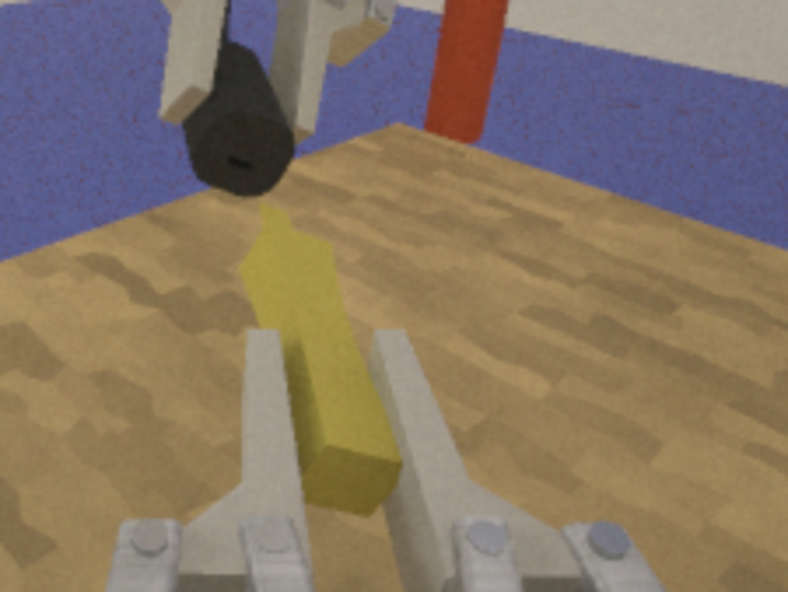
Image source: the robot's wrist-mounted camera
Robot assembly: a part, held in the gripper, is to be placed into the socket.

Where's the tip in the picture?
(271, 209)
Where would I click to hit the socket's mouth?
(240, 163)
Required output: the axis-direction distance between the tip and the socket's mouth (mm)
12.0 mm
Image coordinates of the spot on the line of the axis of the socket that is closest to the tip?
(249, 191)
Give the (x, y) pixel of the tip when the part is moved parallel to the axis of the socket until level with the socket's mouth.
(261, 181)
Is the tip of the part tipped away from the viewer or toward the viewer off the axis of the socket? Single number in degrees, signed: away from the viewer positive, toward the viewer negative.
2
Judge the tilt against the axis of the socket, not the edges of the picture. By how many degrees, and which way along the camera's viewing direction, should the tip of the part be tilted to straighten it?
2° toward the camera
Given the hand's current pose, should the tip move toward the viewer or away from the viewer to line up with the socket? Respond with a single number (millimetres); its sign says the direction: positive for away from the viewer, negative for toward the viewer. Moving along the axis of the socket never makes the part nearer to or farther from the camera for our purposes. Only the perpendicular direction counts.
-6.6
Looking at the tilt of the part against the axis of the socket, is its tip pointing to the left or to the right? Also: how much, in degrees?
Right, 2 degrees
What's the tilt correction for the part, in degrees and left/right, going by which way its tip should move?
2° left
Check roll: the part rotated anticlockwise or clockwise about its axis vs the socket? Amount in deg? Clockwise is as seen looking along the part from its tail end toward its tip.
Hard to tell from this view: probably between 21 degrees clockwise and 11 degrees anticlockwise. I'd look again from closer, or from another side.
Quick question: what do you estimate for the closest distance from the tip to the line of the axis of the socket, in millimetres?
7.4 mm
